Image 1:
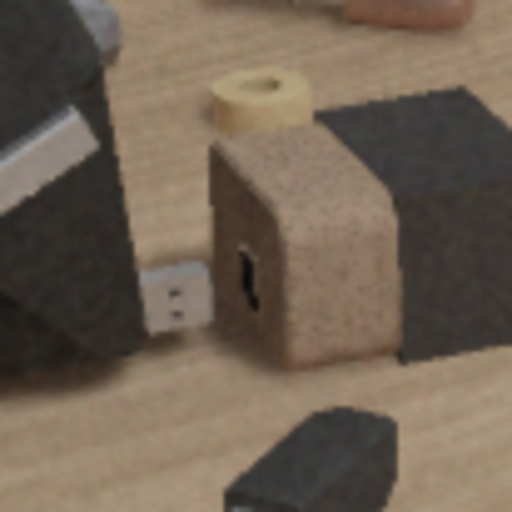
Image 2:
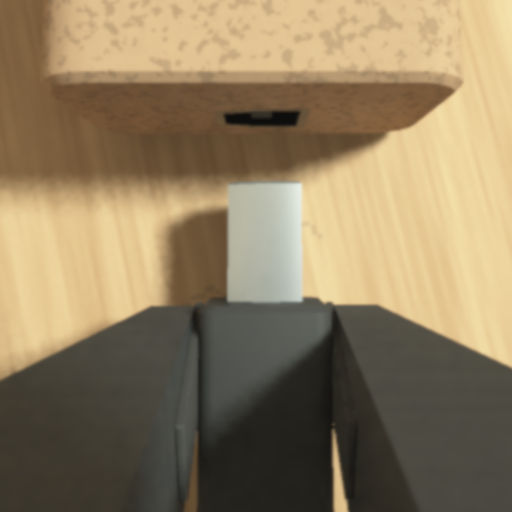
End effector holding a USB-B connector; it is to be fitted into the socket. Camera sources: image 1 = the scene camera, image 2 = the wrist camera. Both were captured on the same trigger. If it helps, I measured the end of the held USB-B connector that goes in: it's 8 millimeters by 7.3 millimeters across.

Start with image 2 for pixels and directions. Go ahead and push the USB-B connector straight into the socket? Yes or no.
Yes. It's lined up and straight, so slide it straight in.
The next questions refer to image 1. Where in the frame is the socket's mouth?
(249, 278)
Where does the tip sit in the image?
(205, 287)
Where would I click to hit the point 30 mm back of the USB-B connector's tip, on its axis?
(13, 323)
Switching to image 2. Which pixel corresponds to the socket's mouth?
(261, 118)
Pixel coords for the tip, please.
(264, 184)
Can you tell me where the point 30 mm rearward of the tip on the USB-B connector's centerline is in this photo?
(265, 486)
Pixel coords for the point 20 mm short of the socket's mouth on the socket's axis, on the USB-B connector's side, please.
(262, 310)
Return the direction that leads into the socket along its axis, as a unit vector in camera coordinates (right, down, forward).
[0.00, -0.99, 0.13]
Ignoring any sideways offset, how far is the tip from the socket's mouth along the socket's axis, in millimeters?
7.1 mm
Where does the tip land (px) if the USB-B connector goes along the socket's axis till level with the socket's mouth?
(263, 118)
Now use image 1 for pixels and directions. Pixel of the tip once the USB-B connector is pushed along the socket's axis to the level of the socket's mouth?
(249, 279)
